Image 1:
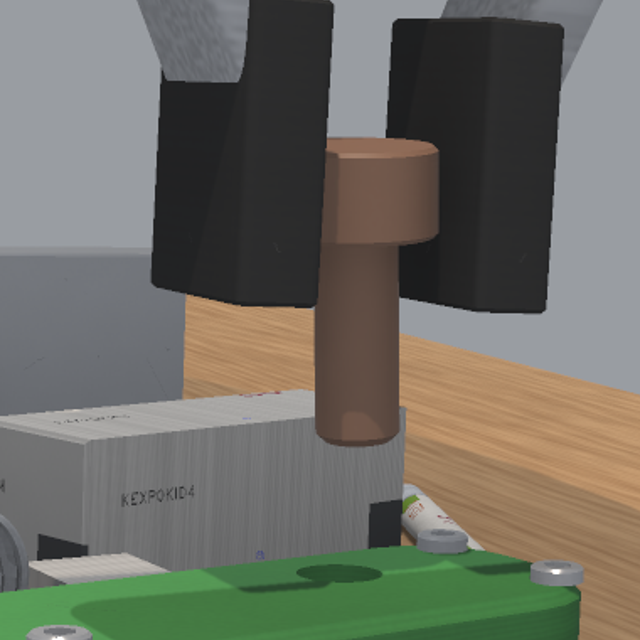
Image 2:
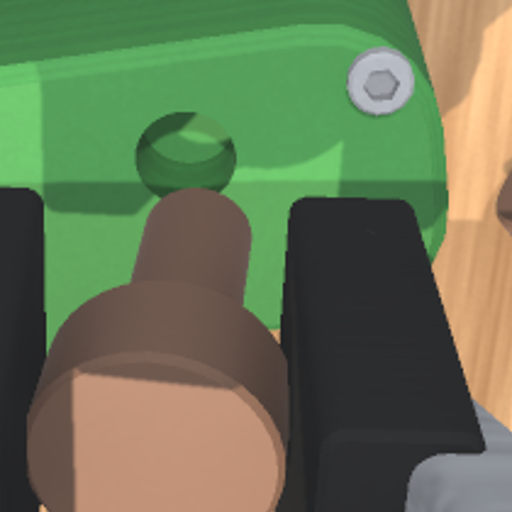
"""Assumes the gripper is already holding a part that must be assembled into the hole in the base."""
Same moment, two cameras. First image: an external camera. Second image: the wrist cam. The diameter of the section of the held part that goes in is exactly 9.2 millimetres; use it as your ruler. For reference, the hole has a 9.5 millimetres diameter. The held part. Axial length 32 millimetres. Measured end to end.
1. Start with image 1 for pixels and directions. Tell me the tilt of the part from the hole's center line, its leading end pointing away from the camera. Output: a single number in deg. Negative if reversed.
4
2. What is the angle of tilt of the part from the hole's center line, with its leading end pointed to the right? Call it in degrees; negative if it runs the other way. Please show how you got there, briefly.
Leading end at (357, 439)
30 mm back along its center line: (355, 167)
If it were straight, that would be at (368, 166)
The difference has a component of 13.0 px to the left
At about 9.36 px/mm, that's 13.0 / 9.36 = 1.4 mm
Its rear end leans asin(1.4 / 30) = 3° that way, so its leading end points to the right
So: 3
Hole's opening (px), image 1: (339, 573)
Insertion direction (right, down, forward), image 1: [-0.06, 0.99, 0.12]
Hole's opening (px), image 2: (185, 159)
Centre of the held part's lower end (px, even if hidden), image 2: (199, 230)
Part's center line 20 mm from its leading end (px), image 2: (172, 362)
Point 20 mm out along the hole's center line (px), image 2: (177, 259)
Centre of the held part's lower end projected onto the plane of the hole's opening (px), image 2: (203, 158)
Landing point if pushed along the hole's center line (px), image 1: (352, 572)
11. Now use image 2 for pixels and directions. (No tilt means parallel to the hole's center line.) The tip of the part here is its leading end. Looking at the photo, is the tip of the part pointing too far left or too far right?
It's pointing too far right.
